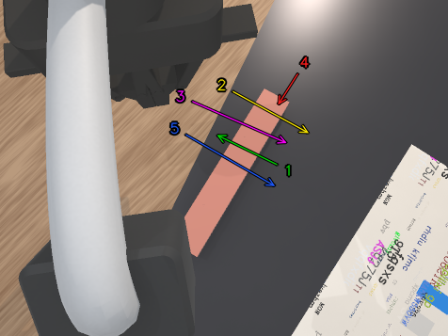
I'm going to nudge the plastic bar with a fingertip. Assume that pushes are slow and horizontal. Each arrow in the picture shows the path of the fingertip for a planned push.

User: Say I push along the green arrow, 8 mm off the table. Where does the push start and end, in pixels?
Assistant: From (277, 164) to (218, 135)

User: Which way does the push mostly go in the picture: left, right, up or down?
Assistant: left

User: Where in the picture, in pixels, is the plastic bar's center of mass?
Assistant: (232, 169)

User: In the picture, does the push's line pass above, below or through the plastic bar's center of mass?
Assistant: Above it

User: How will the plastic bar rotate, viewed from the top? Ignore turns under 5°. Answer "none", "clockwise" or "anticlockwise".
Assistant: anticlockwise
